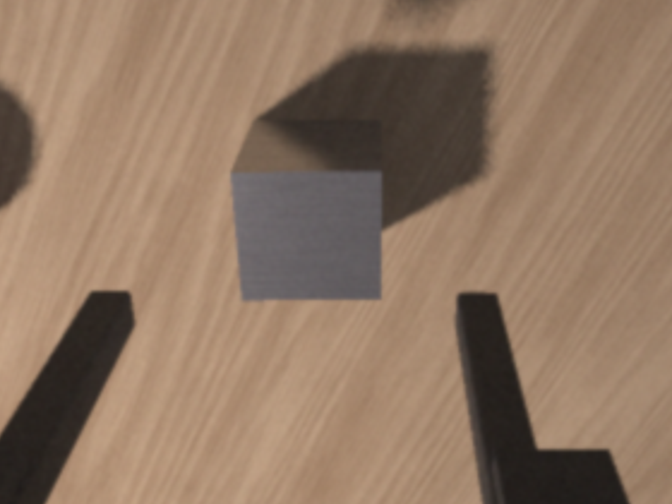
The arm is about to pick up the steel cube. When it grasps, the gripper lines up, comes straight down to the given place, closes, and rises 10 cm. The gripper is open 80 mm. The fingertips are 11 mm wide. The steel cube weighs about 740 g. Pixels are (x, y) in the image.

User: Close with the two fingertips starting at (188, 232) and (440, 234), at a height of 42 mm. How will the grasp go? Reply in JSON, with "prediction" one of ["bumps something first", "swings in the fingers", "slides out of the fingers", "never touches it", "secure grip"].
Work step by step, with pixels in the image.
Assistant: Way in: clear.
The fingers overlap it by 3 mm from their tips.
Width at the pads: 45 mm
Once gripped, the pads press on it head-on.
Weight: about 740 g
Center of mass: (314, 205), 0 mm horizontally from the middle of where it's gripped
The pads can hold that.
Answer: {"prediction": "secure grip"}
